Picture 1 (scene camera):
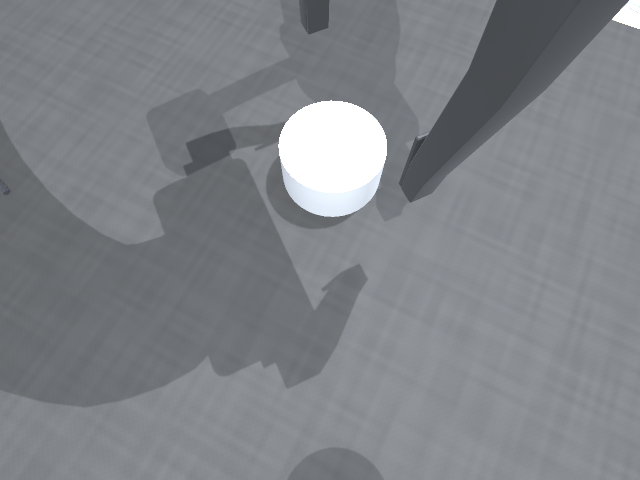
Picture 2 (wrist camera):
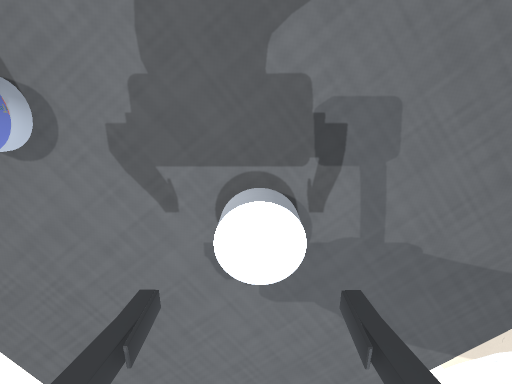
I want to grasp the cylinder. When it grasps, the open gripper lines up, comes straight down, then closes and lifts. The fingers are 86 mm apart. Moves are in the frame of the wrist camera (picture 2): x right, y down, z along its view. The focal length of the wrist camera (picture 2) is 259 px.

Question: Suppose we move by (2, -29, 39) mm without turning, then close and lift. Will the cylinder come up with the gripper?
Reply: Yes

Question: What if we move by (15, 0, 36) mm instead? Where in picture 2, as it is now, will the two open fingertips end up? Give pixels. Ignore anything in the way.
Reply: (206, 274) and (345, 274)

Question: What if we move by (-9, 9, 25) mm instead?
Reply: (161, 295) and (310, 296)
